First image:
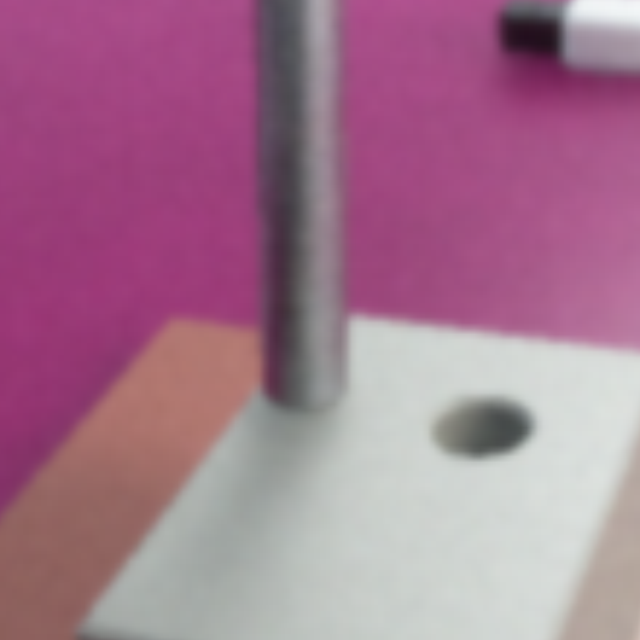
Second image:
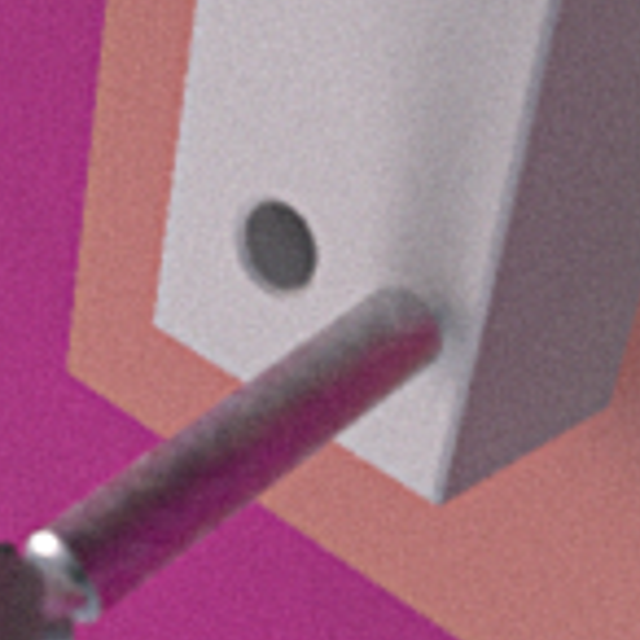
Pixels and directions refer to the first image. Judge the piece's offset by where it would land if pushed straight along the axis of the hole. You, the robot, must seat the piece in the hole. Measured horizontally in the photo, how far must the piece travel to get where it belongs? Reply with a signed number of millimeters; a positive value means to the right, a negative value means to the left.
+14.2 mm
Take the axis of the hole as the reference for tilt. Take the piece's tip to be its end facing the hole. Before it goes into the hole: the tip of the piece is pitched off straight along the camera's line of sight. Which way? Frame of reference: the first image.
Toward the lens
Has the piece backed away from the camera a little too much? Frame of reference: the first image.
Yes
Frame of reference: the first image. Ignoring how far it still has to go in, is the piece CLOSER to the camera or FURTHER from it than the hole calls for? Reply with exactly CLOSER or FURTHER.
FURTHER
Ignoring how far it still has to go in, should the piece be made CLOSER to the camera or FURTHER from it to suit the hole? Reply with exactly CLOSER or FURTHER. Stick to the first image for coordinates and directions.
CLOSER
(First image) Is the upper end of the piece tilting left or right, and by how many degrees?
Right, 4 degrees
